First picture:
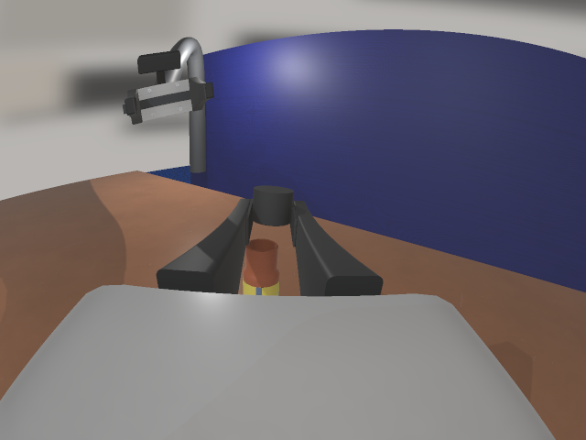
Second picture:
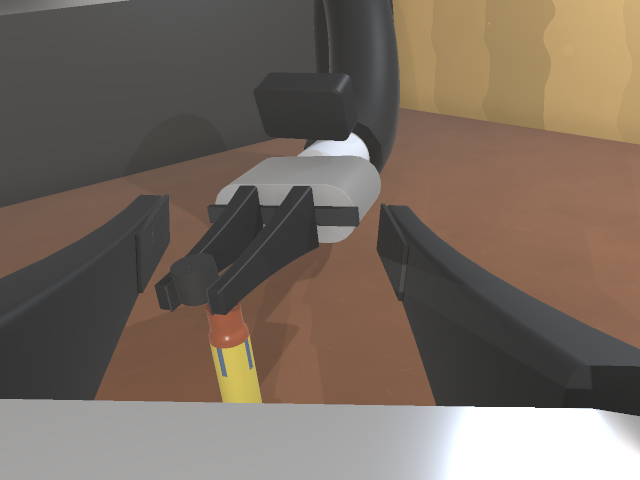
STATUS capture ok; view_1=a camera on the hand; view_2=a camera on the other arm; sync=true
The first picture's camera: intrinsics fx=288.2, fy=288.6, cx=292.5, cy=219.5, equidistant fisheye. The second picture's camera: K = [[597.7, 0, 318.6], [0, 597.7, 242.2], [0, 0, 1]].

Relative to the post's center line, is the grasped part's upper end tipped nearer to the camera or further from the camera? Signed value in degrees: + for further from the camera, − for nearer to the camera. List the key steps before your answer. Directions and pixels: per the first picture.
If it were straight, the grasped part would be seen about 70° from end-on
It's seen about 74° from end-on
Its upper end leans 74 - 70 = 4° further from the camera, so its bottom points nearer to the camera
=> 4
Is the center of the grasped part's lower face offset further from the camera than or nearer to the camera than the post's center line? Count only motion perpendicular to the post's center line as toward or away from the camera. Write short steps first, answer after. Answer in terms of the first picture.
The first picture: bottom at (271, 220), post at (261, 245)
The second picture: bottom at (201, 294), post at (222, 303)
Let g be the gap along the axis, d the offset away from the first picture's camera, and s the offset to the right in the first picture
s ≈ 4.7 mm
In the first picture it looks 13.8 mm out along the axis: 0.91 g + 0.41 d - 0.01 s = 13.8
In the second picture it looks 6.8 mm out along the axis: 0.89 g - 0.39 d + 0.25 s = 6.8
Solving: g = 10.7 mm, d = 10.0 mm
=> Further
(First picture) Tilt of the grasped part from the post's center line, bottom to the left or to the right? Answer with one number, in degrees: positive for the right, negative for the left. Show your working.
Bottom at (271, 220)
10 mm back along its center line: (272, 202)
If it were straight, that would be at (271, 203)
The difference has a component of 0.9 px to the right
At about 1.82 px/mm, that's 0.9 / 1.82 = 0.5 mm
Its upper end leans asin(0.5 / 10) = 3° that way, so its bottom points to the left
=> -3
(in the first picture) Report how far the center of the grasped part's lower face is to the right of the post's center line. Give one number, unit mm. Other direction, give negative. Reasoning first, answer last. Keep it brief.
Bottom at (271, 220), post at (261, 245)
Gap along the axis ≈ 10.7 mm
Pushed straight on, it lands at (270, 238)
Its miss has a component of 8.5 px to the right
Scale that way ≈ 1.8 px/mm
Offset = 8.5 / 1.8 = 4.7 mm
=> 4.7
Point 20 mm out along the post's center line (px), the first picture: (262, 209)
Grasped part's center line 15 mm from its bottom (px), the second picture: (193, 268)
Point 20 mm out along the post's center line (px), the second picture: (215, 269)
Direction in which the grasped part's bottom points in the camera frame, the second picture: [0.18, 0.89, 0.42]
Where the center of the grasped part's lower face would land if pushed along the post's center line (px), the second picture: (205, 312)
